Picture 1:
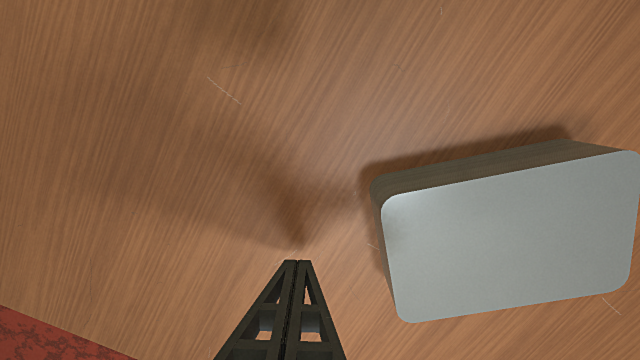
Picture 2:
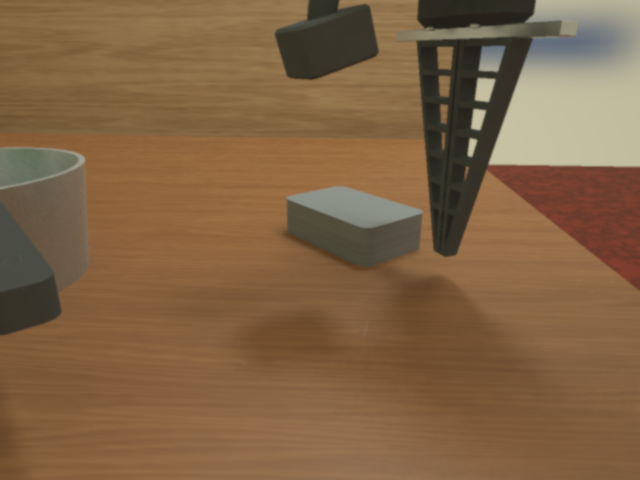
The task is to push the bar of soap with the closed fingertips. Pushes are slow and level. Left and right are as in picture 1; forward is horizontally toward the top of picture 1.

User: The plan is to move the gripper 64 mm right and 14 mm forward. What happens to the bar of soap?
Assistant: It slides along with almost no turn.
